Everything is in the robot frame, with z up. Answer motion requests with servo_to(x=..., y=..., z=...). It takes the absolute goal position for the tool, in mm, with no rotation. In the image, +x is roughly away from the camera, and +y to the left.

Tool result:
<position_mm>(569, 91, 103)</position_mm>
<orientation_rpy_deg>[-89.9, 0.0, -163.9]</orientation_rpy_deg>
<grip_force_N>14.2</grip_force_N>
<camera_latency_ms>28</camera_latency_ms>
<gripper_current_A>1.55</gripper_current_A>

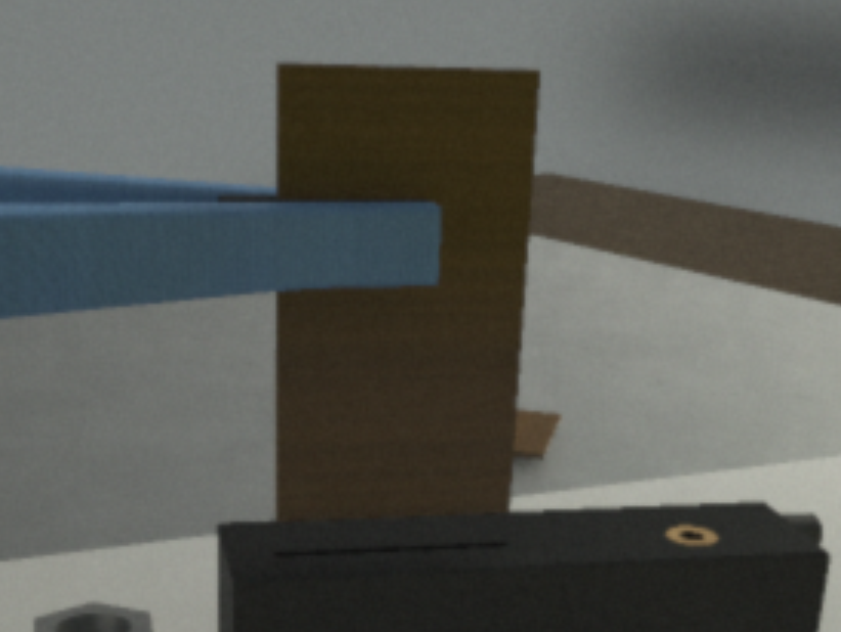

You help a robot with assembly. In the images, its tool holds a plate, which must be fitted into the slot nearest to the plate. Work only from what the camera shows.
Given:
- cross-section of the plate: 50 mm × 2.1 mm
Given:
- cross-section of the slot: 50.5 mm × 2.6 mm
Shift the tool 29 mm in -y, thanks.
servo_to(x=569, y=62, z=103)
